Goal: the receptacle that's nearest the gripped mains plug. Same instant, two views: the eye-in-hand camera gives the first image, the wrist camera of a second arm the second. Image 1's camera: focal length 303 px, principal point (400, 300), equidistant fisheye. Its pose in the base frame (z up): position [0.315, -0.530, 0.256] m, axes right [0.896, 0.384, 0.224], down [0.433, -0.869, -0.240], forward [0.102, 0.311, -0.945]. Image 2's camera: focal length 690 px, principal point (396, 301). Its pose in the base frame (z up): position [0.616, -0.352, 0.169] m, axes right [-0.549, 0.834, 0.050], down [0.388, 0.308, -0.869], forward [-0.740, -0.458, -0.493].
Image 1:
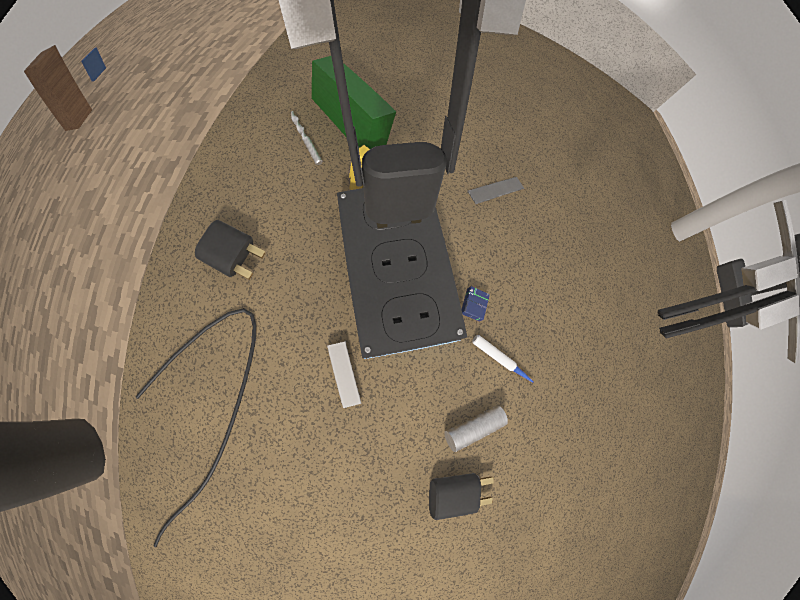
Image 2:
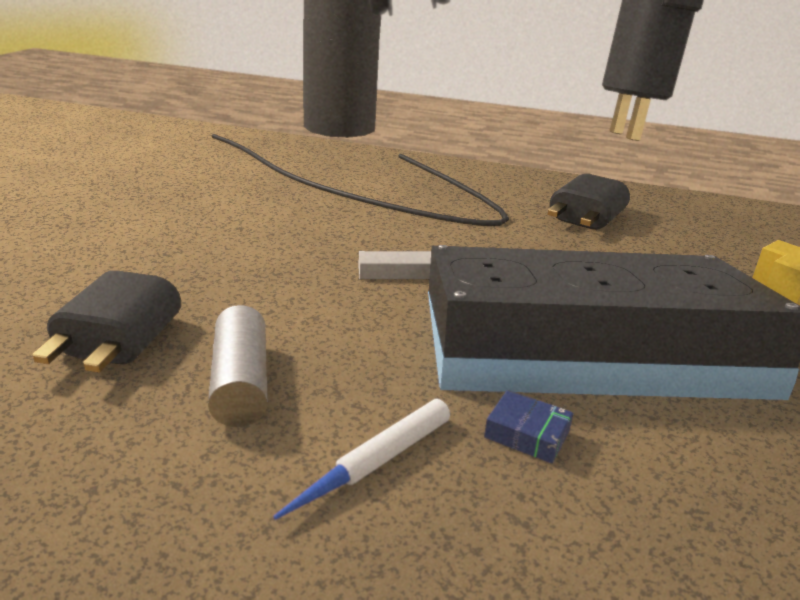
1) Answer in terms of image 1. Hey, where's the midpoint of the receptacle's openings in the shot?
(399, 260)
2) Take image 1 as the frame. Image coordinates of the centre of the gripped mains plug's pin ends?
(398, 223)
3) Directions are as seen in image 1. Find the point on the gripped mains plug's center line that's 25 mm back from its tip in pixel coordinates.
(401, 200)
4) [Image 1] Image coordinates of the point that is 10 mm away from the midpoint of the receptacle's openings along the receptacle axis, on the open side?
(400, 256)
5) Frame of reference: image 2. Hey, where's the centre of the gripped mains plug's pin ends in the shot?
(623, 136)
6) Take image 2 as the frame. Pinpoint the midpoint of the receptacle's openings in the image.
(597, 275)
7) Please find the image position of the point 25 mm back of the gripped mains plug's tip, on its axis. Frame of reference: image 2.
(639, 76)
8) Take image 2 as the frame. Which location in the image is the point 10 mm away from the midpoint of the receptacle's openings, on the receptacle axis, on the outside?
(600, 254)
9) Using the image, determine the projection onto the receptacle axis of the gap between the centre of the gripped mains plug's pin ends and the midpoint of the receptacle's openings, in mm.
63 mm
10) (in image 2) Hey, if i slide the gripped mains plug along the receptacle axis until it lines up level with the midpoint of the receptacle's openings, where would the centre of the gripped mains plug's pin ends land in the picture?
(602, 274)
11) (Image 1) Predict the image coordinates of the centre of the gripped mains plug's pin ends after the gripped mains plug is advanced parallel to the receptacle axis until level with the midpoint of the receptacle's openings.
(395, 257)
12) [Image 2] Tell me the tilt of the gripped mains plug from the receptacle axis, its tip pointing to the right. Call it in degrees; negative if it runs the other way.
-6
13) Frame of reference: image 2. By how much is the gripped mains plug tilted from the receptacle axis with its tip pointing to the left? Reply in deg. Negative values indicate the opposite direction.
6
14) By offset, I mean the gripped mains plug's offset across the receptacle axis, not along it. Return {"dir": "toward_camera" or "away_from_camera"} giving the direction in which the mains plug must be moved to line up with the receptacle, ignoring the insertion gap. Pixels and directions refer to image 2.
{"dir": "toward_camera"}
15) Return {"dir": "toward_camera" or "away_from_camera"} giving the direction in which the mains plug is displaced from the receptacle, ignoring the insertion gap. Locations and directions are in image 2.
{"dir": "away_from_camera"}
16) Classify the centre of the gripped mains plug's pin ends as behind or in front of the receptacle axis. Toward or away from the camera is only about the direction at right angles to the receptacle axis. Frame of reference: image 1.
behind
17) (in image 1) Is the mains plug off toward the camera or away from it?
away
